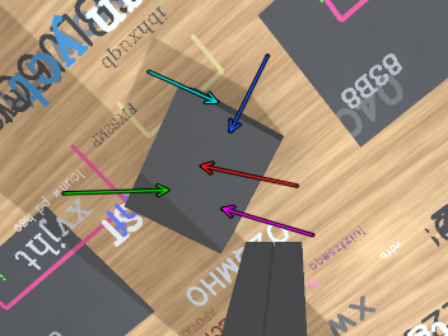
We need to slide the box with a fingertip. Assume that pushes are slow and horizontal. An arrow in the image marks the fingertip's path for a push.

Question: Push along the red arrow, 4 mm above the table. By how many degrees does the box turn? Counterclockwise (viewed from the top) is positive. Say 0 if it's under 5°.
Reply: 0
